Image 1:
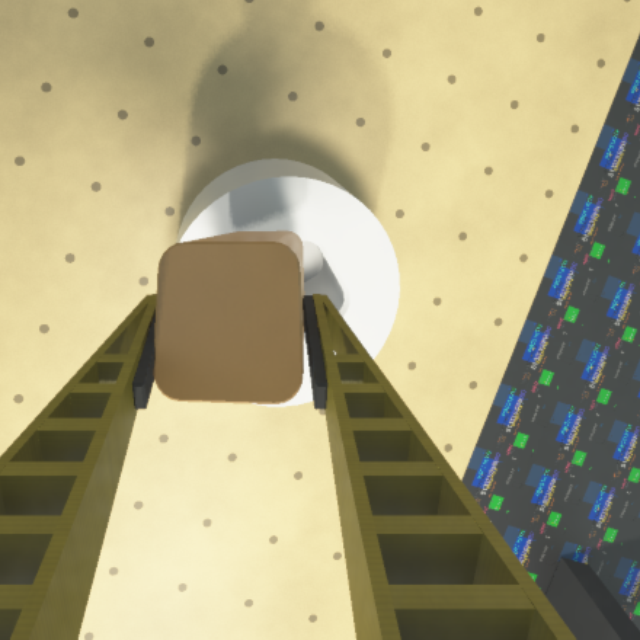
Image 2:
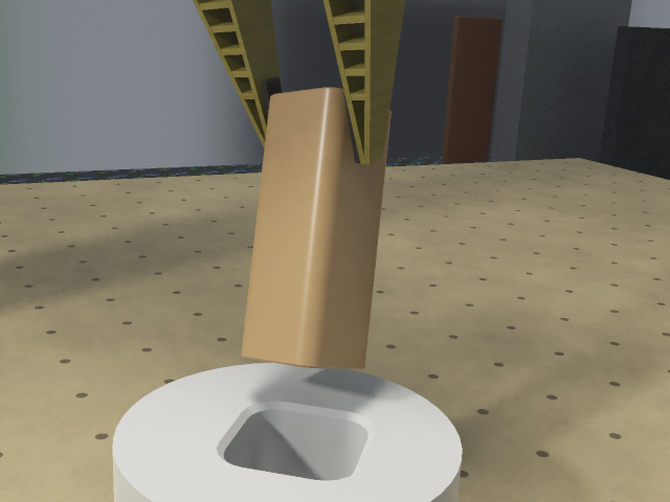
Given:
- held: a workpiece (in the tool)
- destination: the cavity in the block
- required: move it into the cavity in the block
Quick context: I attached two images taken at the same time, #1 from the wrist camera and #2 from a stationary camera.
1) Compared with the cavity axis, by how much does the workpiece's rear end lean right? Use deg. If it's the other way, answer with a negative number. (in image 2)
4
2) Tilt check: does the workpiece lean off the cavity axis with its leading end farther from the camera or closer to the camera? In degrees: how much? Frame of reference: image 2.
20 degrees closer
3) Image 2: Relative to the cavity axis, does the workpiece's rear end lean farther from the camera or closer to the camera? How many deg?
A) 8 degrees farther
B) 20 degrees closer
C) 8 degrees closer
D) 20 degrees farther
D
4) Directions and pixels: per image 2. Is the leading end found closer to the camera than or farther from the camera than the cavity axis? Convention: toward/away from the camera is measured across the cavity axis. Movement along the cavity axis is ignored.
farther
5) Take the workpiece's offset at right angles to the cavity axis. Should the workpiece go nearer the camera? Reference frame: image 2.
Yes
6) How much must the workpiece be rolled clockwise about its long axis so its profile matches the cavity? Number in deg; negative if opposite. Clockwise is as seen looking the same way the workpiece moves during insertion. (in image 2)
-28
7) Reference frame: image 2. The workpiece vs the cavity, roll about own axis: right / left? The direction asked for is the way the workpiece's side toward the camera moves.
left
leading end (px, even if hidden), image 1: (264, 271)
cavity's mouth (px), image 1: (294, 293)
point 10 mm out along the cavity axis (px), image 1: (298, 305)
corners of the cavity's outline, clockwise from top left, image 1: (234, 279), (312, 234), (353, 307), (277, 352)
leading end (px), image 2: (303, 363)
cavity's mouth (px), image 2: (298, 437)
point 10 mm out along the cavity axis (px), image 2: (299, 407)
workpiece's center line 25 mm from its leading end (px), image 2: (311, 286)
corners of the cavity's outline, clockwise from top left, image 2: (257, 400), (374, 418), (348, 481), (214, 458)
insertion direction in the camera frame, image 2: [-0.05, 0.96, 0.29]
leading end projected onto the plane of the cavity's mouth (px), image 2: (301, 403)
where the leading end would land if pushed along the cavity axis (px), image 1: (260, 257)
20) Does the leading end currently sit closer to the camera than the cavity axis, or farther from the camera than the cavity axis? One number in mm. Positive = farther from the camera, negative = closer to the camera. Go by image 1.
-20.4
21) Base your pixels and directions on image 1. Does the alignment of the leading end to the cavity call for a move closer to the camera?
no
